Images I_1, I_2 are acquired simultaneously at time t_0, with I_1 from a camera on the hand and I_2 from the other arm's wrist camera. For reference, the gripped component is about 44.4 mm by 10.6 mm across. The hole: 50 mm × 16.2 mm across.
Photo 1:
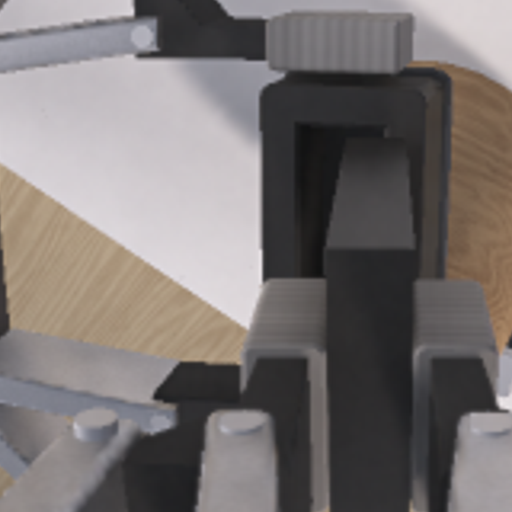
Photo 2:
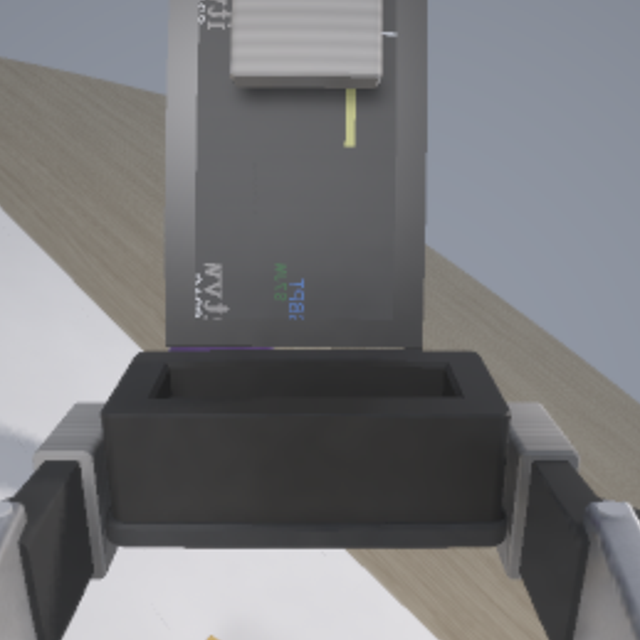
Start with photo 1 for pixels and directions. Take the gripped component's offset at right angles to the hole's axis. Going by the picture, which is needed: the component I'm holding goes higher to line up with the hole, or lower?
lower
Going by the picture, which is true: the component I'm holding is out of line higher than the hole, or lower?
higher
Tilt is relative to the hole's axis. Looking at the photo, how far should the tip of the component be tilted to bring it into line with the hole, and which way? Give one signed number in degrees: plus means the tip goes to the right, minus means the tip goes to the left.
12°
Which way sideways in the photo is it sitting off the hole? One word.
right
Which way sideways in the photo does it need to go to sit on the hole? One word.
left
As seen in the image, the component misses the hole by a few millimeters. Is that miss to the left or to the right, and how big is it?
To the right, 8 mm
